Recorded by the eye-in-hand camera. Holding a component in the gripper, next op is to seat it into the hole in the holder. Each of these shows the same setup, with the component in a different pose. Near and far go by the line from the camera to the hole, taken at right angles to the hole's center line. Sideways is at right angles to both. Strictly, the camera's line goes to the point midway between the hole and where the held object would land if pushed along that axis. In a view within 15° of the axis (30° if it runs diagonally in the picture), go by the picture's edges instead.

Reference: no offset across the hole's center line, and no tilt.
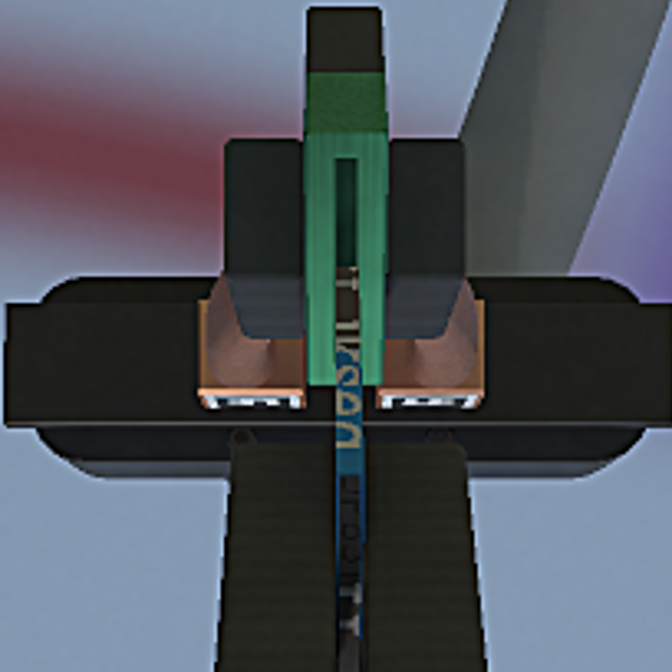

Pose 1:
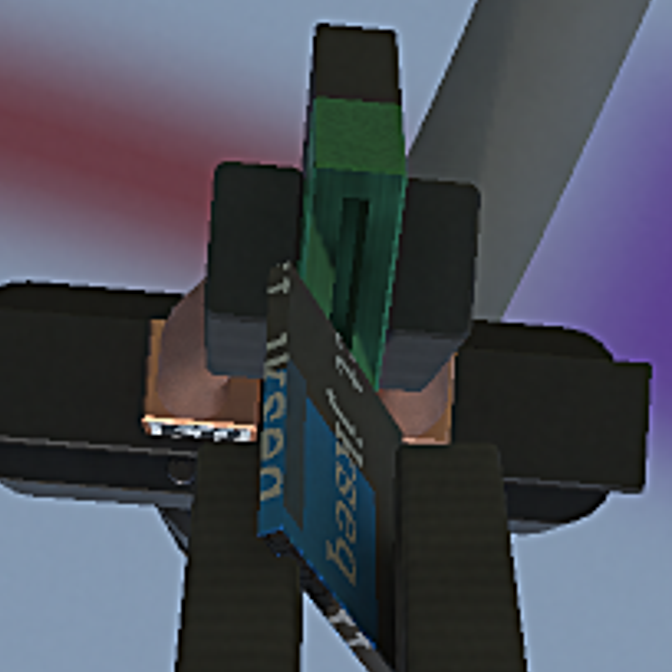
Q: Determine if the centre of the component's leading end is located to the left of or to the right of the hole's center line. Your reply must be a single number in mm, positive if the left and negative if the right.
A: 0.3
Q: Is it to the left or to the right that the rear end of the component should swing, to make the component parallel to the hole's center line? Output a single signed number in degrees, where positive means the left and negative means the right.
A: 0
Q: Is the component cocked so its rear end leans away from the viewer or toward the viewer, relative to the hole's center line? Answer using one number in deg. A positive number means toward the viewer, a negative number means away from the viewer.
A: -10
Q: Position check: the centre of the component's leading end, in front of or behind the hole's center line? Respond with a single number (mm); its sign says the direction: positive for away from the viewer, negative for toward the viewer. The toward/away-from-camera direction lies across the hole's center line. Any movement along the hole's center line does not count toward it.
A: 2.6
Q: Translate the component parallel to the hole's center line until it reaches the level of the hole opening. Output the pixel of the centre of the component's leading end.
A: [339, 338]

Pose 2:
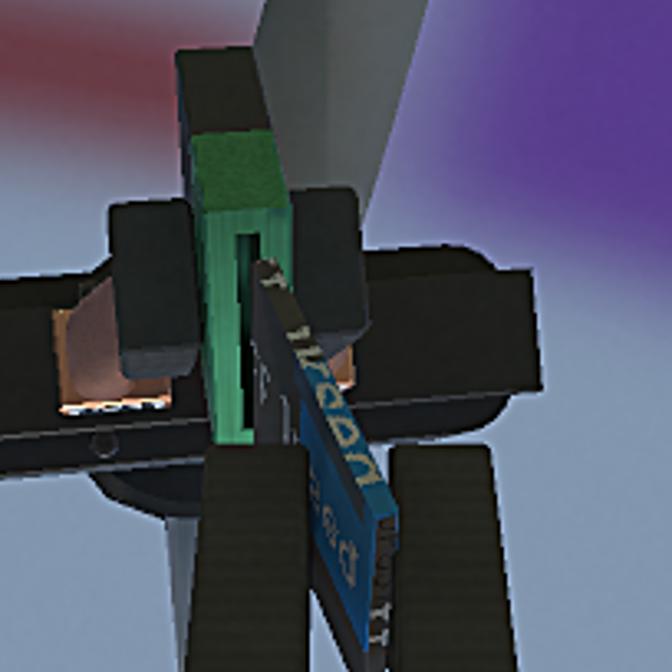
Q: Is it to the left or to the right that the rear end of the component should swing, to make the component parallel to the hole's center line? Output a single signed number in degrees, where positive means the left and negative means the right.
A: 10
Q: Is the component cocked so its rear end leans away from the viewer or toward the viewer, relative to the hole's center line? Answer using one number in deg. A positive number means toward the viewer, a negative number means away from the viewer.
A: -7
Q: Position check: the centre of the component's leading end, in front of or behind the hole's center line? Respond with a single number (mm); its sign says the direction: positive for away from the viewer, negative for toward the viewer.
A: -6.4
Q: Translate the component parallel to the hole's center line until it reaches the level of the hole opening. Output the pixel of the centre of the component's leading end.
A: [248, 283]

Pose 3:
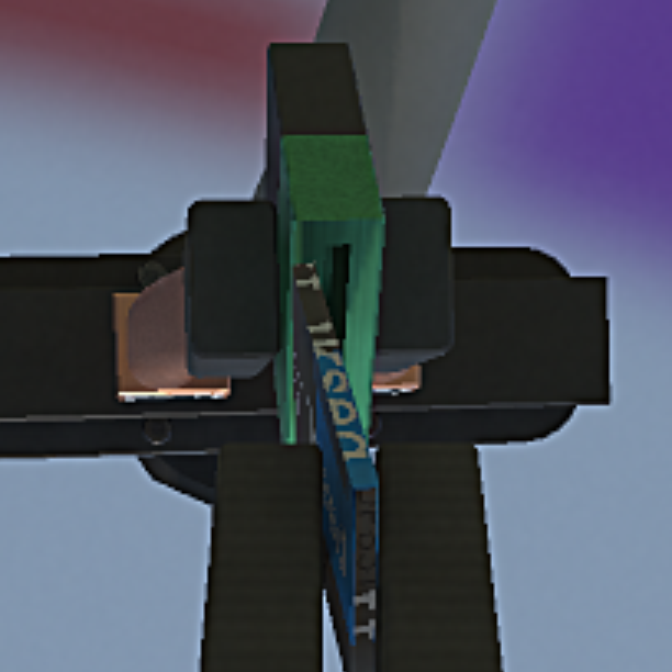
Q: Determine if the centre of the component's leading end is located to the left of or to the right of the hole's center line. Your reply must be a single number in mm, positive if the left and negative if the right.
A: 2.9
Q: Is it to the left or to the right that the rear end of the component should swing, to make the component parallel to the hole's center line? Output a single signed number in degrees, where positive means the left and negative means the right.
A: 4
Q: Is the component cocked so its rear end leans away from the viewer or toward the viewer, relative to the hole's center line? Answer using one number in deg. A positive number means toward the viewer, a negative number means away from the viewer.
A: 2
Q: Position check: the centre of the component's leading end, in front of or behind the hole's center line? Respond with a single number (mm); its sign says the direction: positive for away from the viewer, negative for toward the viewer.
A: -0.9
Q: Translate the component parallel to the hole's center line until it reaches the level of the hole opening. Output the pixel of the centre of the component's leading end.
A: [300, 347]

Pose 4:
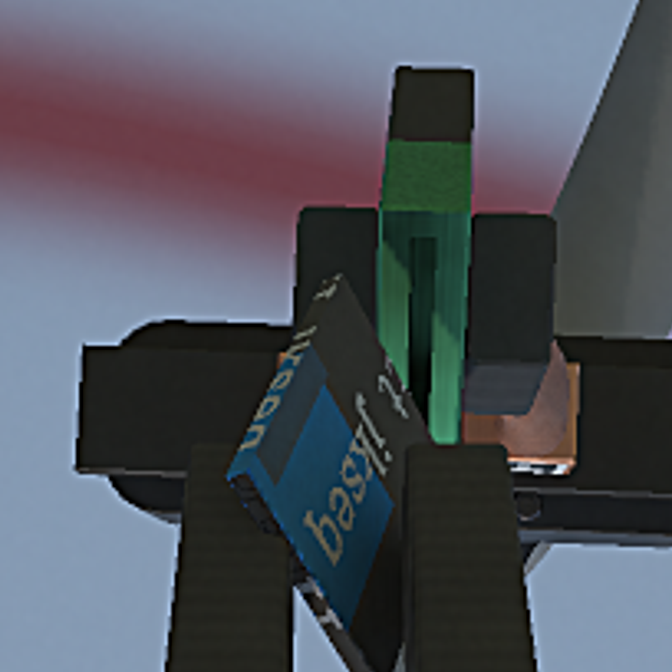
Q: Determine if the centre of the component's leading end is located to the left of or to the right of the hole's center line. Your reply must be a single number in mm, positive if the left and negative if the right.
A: 2.4
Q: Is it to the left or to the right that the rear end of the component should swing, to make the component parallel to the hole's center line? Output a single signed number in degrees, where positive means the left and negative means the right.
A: -9
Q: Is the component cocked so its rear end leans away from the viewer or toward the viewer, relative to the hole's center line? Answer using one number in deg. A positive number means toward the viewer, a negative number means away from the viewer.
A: 0
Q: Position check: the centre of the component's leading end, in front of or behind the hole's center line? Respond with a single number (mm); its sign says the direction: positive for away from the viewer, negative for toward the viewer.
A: 0.3
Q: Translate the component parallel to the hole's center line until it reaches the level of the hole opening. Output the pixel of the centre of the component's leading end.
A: [394, 350]

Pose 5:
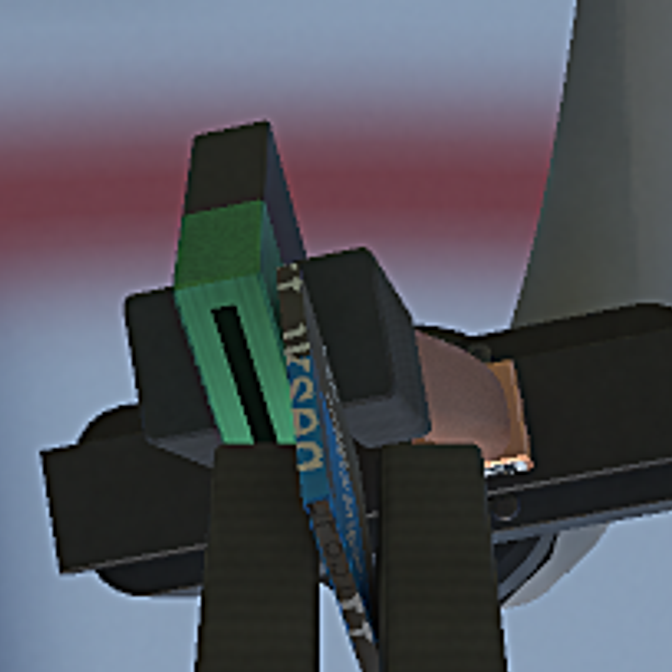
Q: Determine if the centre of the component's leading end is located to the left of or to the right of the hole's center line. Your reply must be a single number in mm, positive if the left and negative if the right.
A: -5.8
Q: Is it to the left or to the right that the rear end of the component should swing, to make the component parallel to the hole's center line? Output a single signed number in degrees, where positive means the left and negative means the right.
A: 5
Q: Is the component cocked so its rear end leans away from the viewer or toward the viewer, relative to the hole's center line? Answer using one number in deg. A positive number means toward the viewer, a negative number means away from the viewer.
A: -4
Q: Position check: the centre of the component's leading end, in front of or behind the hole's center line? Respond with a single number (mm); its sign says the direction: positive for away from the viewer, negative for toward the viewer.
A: -6.5
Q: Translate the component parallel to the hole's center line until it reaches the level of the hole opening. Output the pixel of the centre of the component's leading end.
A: [318, 358]

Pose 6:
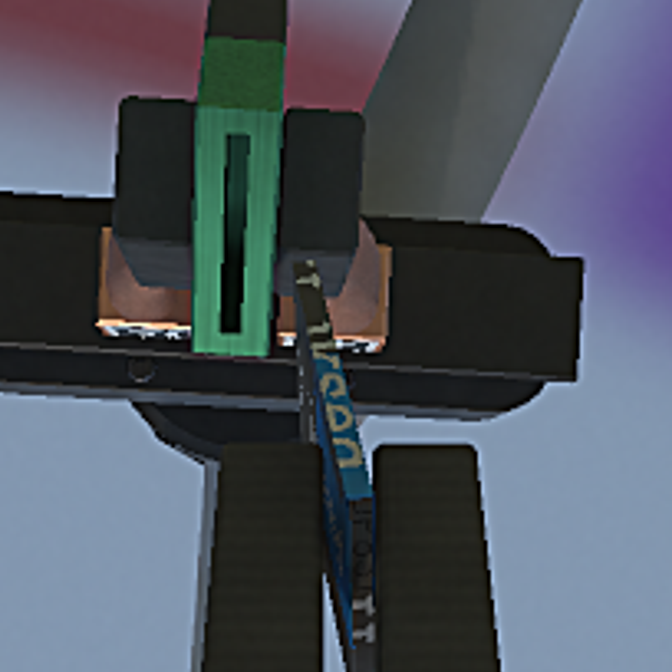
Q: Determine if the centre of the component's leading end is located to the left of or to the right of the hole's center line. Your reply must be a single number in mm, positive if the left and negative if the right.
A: -8.0
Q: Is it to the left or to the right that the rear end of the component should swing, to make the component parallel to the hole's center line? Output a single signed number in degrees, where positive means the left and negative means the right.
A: 9
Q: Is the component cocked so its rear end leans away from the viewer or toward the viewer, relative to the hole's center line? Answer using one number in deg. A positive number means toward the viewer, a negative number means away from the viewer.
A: 0
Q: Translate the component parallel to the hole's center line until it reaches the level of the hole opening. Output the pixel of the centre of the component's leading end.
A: [311, 239]

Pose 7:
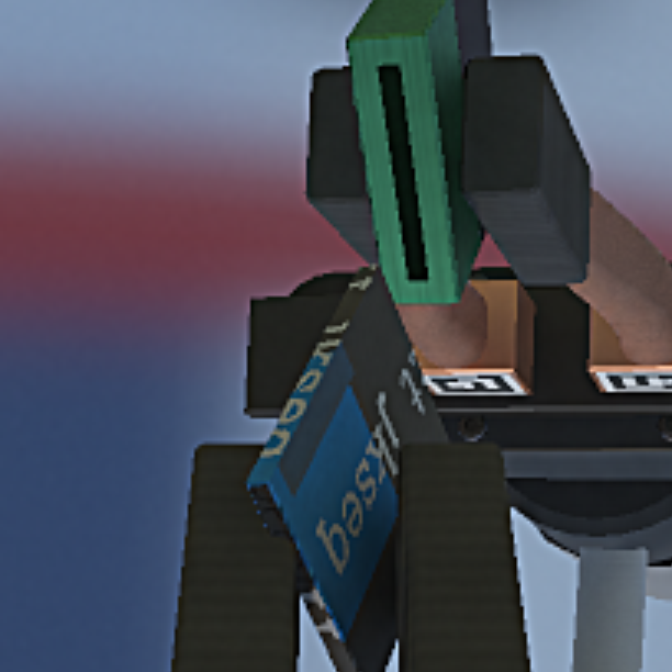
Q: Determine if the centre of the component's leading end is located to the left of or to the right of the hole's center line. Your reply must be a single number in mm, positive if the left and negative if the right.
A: -8.9
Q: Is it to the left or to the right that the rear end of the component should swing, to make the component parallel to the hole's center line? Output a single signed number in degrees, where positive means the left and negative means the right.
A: -1
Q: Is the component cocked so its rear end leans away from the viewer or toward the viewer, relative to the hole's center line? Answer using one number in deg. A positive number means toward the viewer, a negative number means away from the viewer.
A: -7
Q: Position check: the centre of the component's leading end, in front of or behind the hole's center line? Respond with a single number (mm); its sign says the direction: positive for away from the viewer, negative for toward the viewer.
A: 4.0
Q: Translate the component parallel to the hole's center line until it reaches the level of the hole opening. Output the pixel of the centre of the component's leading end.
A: [466, 243]
